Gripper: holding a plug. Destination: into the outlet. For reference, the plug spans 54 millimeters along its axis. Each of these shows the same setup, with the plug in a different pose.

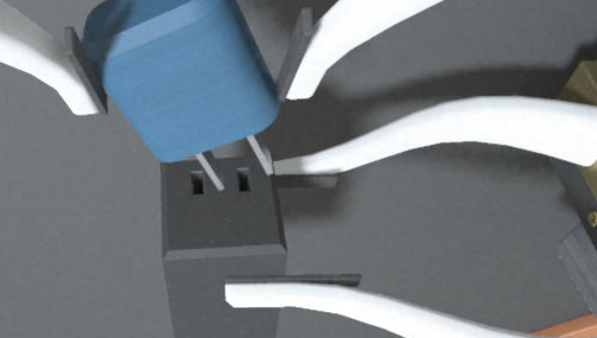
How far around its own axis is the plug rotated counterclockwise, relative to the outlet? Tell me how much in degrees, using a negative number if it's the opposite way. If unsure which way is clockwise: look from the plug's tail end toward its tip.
0

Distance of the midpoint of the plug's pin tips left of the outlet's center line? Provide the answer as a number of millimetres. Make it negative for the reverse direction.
-6

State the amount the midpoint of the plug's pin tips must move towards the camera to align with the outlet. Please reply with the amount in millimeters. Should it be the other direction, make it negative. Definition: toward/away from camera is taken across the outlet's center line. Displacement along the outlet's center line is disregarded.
-9
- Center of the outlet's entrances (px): (221, 181)
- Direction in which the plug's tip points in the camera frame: [0.45, 0.55, 0.71]

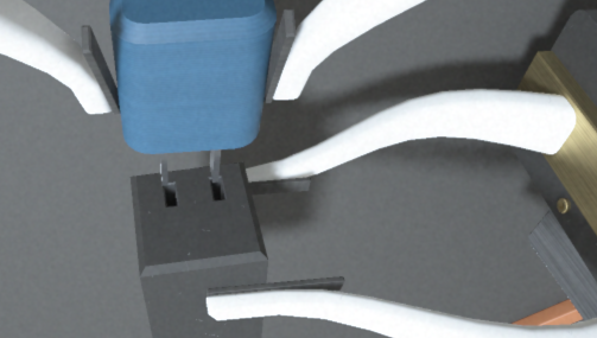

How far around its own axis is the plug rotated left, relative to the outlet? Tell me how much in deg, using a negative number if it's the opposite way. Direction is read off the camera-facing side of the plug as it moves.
2

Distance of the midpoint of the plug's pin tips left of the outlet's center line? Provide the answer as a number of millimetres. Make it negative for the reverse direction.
1

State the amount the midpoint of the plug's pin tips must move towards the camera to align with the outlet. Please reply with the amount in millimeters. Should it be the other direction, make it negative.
-2
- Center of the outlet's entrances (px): (194, 191)
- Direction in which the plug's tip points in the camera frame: [0.03, 0.55, 0.84]

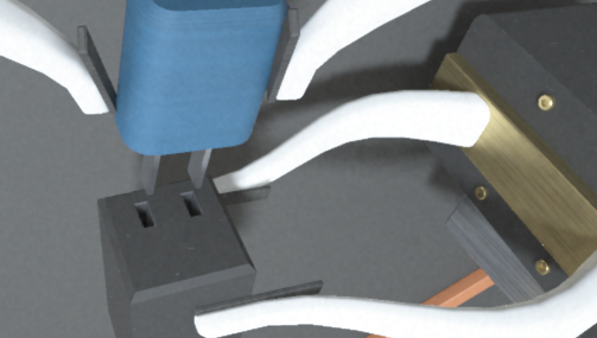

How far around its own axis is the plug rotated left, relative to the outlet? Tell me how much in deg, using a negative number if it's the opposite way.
0

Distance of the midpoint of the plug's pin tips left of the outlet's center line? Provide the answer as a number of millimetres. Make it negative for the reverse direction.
0

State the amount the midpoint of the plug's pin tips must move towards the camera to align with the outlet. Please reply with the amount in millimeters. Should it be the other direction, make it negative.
2
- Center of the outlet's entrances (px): (168, 209)
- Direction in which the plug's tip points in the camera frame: [-0.14, 0.63, 0.77]

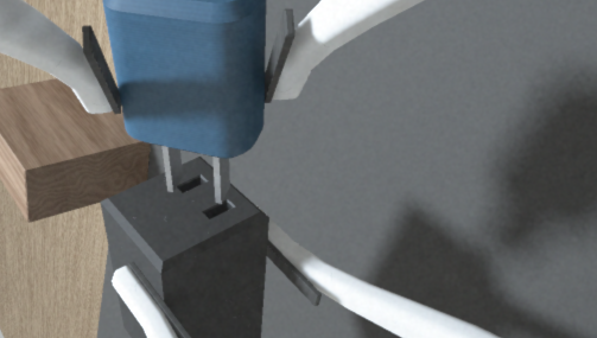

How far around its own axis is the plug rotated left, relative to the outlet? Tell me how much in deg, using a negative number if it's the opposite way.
-34

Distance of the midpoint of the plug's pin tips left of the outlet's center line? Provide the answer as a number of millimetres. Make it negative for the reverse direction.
1

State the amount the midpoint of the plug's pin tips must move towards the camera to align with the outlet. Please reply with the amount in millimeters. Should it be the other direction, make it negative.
-9
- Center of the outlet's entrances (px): (204, 196)
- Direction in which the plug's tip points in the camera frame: [0.10, 0.69, 0.71]

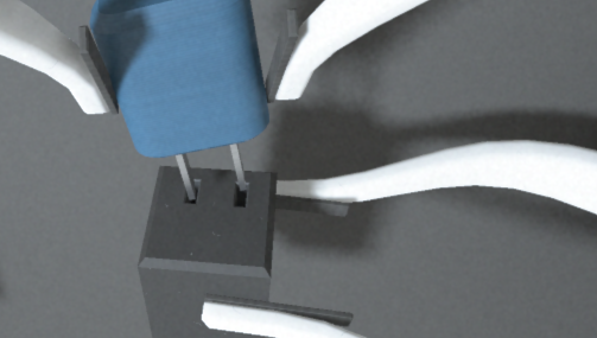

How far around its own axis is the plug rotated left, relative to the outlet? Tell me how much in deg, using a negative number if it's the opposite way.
-10

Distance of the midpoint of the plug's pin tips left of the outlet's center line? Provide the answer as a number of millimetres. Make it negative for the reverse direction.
0

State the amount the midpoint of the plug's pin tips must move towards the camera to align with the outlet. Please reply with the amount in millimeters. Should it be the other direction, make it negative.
-3
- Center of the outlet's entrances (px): (216, 192)
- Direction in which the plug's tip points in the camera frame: [0.25, 0.67, 0.70]

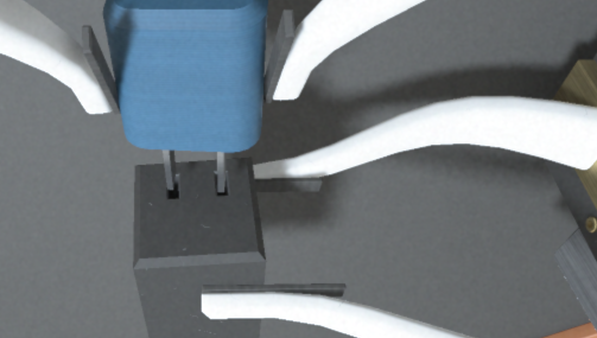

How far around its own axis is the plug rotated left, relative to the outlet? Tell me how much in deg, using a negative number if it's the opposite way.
9

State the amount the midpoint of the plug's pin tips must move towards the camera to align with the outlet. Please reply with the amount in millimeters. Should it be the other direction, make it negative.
-3
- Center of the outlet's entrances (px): (197, 185)
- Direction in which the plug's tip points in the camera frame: [0.08, 0.62, 0.78]

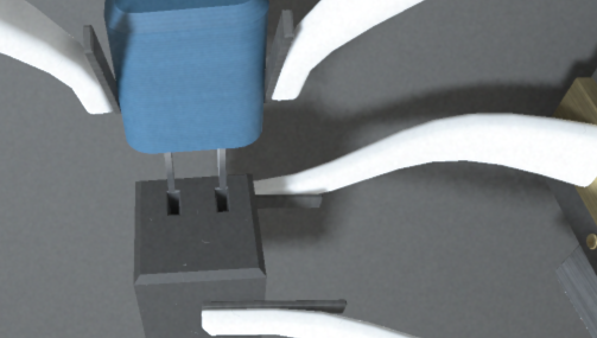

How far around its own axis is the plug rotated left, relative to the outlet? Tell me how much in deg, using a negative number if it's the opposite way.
0

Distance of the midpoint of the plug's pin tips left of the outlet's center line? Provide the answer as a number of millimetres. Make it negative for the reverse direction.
0

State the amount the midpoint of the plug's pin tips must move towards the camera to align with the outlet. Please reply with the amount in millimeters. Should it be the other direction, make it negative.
0
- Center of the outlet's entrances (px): (198, 201)
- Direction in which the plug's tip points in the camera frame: [0.08, 0.62, 0.78]
